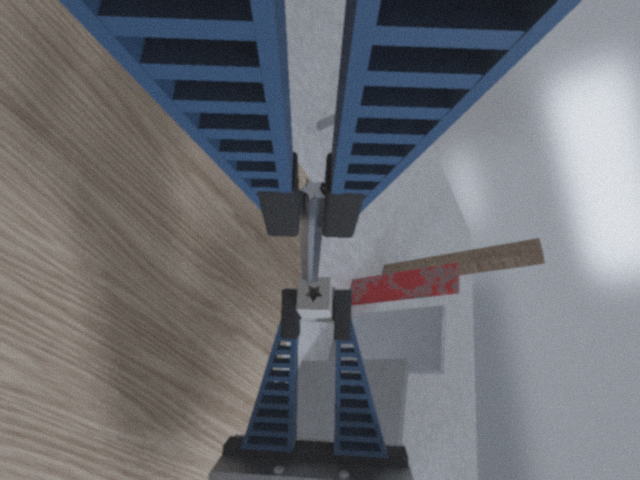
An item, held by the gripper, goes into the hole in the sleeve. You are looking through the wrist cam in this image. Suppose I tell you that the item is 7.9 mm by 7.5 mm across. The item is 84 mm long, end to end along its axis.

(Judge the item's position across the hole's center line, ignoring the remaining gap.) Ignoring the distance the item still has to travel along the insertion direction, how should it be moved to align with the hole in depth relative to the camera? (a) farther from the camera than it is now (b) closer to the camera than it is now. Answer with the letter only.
b

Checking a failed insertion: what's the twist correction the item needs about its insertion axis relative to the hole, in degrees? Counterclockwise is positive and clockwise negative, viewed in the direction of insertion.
10°

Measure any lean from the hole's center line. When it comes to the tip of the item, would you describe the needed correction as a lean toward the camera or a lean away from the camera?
Toward

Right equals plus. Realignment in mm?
-1 mm

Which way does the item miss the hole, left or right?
right

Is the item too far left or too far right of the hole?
right

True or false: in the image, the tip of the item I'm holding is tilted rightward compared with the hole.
False

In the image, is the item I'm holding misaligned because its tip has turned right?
No

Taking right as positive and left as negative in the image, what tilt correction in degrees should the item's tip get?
6°
